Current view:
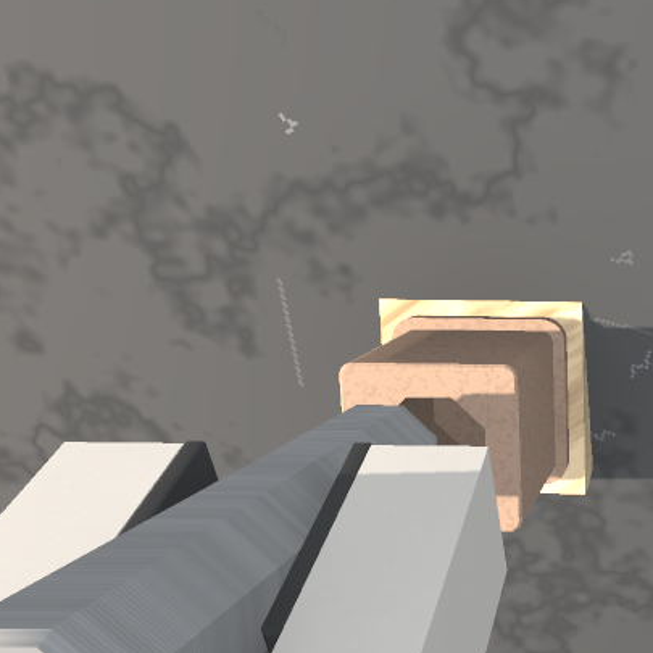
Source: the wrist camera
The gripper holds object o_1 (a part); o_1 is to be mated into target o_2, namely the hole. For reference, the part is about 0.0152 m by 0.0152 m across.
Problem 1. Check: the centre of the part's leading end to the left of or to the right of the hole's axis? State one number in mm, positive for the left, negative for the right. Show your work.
Tip at (384, 457), hole at (431, 449)
Gap along the axis ≈ 6.9 mm
Pushed straight in, it lands at (399, 444)
Its miss has a component of 31.3 px to the left
Scale that way ≈ 6.93 px/mm
Offset = 31.3 / 6.93 = 4.5 mm
Answer: 4.5
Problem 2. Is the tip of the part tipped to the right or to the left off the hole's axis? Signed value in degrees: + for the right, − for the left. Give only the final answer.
-1
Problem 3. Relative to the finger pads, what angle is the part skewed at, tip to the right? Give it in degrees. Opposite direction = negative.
-1
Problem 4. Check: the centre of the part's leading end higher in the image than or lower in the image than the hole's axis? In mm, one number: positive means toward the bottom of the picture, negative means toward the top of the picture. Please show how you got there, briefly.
Tip at (384, 457), hole at (431, 449)
Gap along the axis ≈ 6.9 mm
Pushed straight in, it lands at (399, 444)
Its miss has a component of 6.0 px toward the top of the picture
Scale that way ≈ 6.65 px/mm
Offset = 6.0 / 6.65 = 0.9 mm
Answer: -0.9
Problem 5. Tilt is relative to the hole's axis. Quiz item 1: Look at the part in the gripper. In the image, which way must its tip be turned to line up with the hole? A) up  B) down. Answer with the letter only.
A
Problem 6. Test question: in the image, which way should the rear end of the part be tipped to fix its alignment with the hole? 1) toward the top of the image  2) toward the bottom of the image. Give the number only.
2
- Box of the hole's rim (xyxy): [376, 397, 486, 501]
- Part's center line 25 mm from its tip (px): (314, 510)
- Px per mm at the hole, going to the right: 6.9
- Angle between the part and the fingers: 25°
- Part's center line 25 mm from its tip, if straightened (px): (312, 518)
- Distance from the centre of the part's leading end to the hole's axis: 4.6 mm
